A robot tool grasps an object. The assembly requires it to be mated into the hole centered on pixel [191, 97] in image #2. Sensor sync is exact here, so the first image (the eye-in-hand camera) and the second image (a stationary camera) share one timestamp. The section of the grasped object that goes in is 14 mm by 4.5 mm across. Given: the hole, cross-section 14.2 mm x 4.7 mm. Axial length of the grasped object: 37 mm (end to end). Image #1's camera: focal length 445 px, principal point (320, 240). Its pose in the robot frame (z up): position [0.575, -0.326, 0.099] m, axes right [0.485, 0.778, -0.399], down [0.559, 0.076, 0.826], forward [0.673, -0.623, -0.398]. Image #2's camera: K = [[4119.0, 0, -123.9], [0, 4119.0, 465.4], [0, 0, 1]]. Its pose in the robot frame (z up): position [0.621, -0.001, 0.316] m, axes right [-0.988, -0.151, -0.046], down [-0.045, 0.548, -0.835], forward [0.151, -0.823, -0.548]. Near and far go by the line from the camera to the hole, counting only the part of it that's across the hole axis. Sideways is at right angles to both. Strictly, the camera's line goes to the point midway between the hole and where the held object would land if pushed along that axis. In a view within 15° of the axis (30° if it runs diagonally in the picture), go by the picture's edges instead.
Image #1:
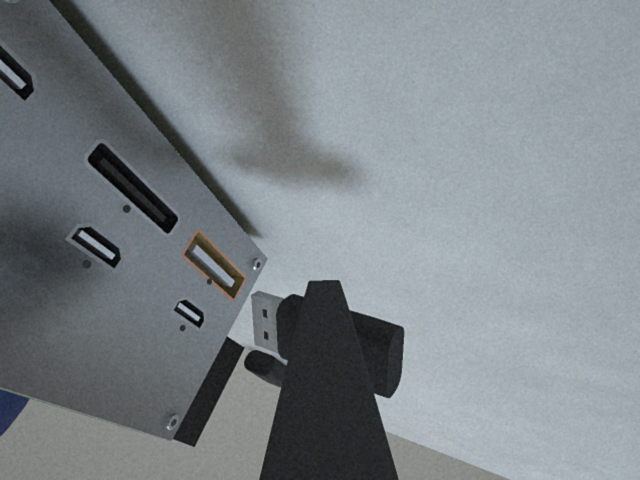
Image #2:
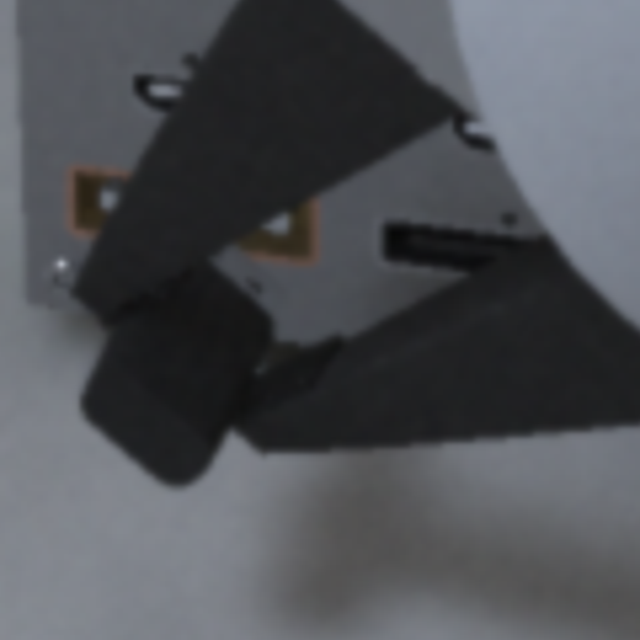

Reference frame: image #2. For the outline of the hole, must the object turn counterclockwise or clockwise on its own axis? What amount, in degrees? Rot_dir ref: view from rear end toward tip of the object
counterclockwise, 40°
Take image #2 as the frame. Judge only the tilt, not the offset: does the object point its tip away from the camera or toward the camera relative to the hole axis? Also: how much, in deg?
away, 1°
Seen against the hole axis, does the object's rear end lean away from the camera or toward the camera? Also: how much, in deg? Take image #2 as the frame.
toward, 1°
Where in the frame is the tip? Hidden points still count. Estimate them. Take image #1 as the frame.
(257, 316)
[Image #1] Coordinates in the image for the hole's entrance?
(190, 312)
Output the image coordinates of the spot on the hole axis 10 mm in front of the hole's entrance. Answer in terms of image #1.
(214, 321)
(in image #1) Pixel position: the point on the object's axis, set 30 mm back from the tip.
(364, 352)
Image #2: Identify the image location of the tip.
(230, 261)
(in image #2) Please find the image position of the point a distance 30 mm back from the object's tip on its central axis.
(163, 396)
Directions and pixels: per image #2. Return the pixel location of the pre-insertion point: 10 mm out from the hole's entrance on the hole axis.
(168, 136)
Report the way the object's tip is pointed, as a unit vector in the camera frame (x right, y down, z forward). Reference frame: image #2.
[0.31, -0.52, 0.79]
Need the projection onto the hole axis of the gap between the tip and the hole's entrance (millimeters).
33 mm
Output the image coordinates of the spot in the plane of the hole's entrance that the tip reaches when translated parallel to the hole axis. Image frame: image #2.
(302, 127)
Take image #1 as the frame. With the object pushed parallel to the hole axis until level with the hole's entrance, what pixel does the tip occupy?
(168, 286)
